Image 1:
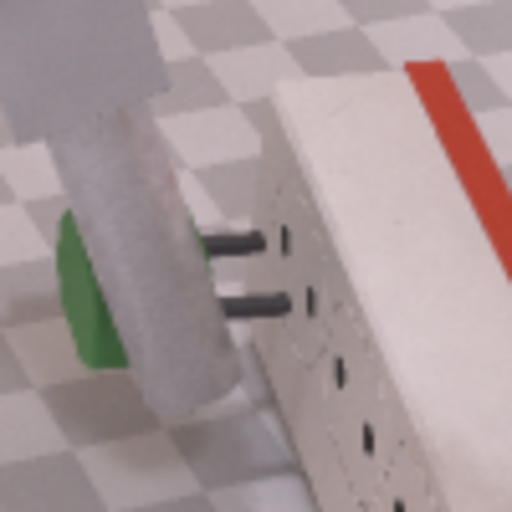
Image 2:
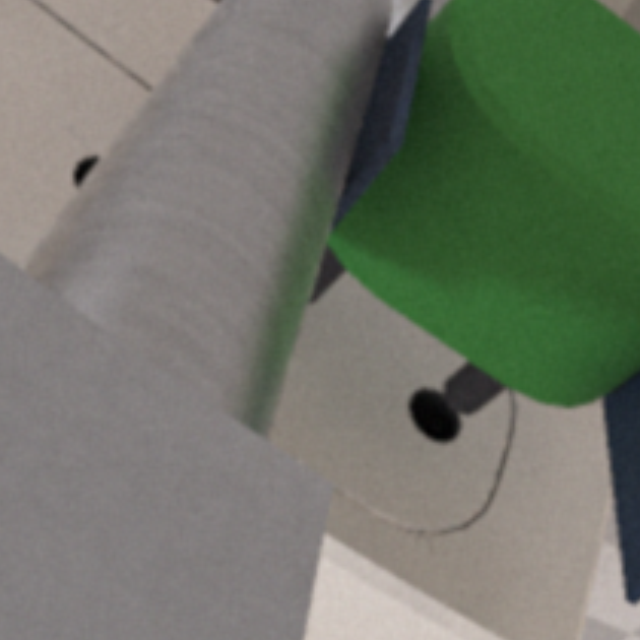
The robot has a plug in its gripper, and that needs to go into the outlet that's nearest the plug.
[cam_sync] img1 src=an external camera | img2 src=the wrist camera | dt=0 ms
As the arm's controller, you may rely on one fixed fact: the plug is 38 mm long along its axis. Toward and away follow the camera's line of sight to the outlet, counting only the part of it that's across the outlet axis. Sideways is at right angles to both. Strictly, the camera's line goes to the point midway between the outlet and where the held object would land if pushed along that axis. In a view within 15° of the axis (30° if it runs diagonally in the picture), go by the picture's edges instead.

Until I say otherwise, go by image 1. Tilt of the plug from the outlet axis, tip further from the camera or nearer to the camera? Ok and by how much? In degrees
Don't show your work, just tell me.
0°
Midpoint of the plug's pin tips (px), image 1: (275, 272)
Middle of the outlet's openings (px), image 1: (297, 271)
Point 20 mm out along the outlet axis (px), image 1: (193, 280)
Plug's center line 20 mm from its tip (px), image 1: (171, 281)
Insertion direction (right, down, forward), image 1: [0.99, -0.10, 0.12]
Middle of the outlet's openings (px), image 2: (356, 362)
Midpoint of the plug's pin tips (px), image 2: (378, 344)
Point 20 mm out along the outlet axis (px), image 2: (472, 257)
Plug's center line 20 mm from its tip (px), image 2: (499, 234)
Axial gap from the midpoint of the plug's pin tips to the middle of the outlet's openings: 4.2 mm
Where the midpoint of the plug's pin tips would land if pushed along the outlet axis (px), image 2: (356, 364)
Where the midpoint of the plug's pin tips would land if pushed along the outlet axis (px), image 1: (297, 270)
